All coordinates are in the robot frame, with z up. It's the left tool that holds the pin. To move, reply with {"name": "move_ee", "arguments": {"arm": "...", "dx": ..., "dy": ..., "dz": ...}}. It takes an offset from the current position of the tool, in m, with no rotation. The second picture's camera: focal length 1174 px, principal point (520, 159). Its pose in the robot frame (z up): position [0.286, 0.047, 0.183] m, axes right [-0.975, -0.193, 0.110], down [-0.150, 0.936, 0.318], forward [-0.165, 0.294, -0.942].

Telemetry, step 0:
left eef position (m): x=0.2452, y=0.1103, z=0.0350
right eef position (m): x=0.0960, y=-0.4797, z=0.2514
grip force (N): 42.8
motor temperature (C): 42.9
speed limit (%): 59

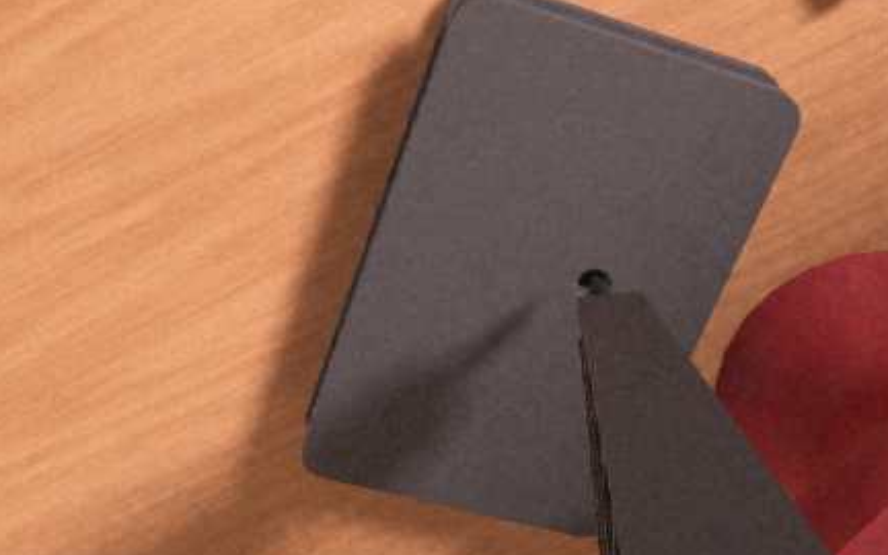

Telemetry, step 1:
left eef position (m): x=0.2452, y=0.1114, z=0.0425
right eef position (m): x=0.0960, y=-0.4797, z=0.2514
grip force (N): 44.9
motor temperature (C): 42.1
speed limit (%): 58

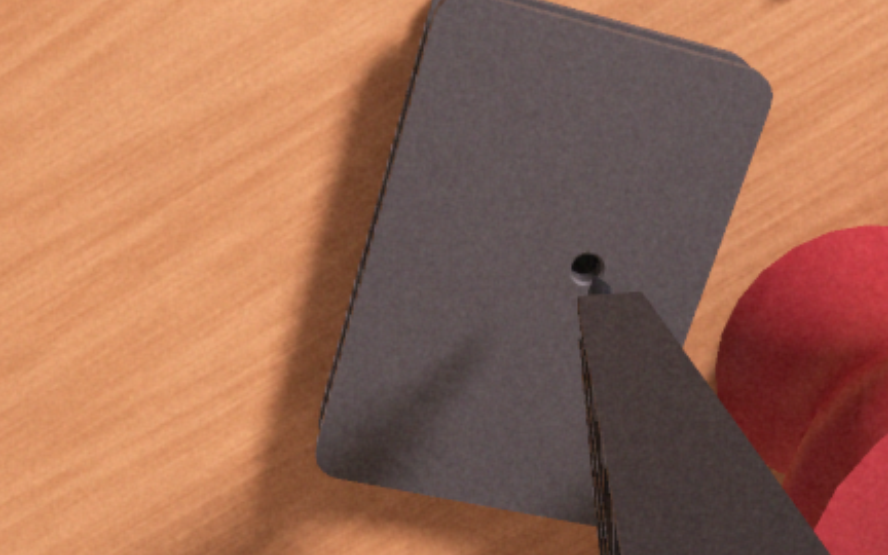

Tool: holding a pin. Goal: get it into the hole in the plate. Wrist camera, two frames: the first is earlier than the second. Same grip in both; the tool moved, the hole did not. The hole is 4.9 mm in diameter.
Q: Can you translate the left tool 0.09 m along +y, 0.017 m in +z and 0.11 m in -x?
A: {"name": "move_ee", "arguments": {"arm": "left", "dx": -0.1100, "dy": 0.0900, "dz": 0.0170}}
